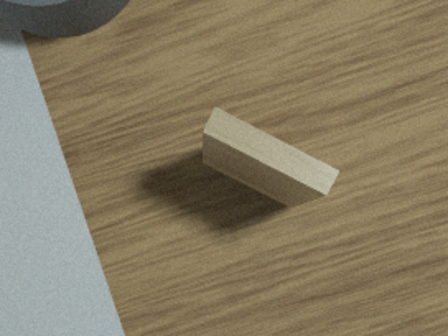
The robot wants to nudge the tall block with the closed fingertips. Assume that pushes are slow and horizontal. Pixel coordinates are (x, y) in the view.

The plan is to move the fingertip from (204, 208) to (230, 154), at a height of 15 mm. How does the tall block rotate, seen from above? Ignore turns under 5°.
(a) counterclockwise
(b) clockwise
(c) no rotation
b

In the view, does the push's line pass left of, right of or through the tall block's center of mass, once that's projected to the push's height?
Left of it

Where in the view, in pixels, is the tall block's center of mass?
(259, 166)

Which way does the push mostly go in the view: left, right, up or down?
up
